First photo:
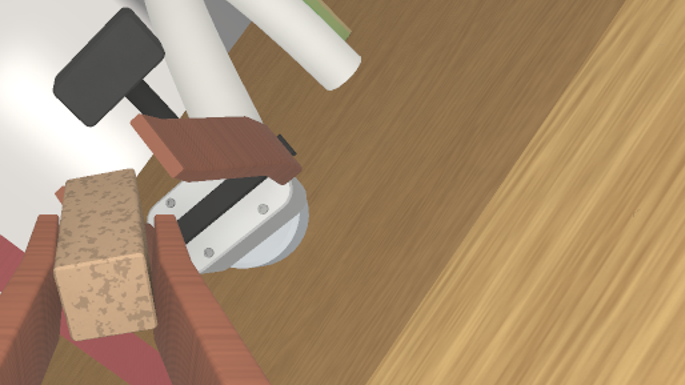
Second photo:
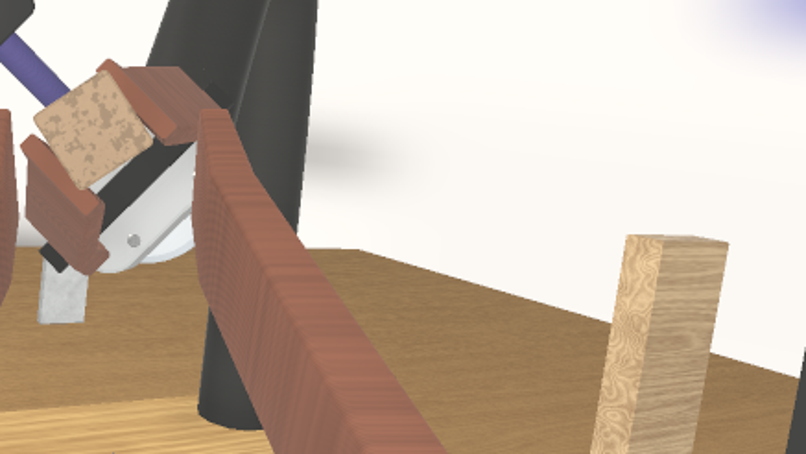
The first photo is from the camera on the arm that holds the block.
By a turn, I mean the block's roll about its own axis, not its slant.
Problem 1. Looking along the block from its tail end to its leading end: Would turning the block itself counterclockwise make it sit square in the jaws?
No

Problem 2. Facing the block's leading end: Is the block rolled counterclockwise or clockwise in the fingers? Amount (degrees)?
Clockwise, 11 deg

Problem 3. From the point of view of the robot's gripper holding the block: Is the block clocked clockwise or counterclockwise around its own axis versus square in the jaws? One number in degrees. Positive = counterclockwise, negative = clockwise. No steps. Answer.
+11
